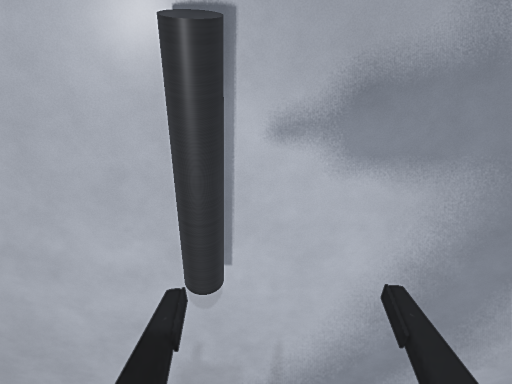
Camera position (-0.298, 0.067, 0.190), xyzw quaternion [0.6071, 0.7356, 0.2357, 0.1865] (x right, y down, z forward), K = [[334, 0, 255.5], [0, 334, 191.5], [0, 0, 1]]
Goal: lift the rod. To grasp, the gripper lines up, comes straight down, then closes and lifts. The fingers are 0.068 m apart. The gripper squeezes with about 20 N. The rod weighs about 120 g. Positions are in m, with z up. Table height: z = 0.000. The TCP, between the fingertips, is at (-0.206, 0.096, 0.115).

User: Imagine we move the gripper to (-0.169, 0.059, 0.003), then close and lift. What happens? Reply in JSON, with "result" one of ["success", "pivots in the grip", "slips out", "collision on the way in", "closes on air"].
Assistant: {"result": "success"}

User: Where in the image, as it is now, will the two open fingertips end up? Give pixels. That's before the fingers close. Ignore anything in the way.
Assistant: (153, 185) and (254, 184)

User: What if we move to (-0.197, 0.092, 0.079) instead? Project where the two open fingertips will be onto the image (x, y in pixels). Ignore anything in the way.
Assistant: (188, 240) and (339, 238)
